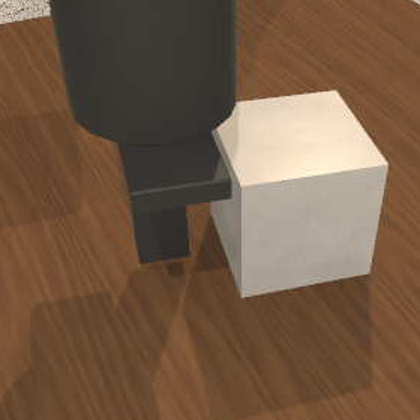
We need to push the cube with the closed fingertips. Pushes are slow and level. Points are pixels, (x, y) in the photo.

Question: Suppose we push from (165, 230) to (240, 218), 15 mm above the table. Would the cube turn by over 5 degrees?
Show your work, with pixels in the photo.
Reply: In the photo, it goes mostly right.
The center of mass is at (289, 191). Projected to the push's height, it's at (288, 210).
The push's line passes through the center of mass.
Pushing right, through the center of mass, slides it with almost no turn.
Answer: No.
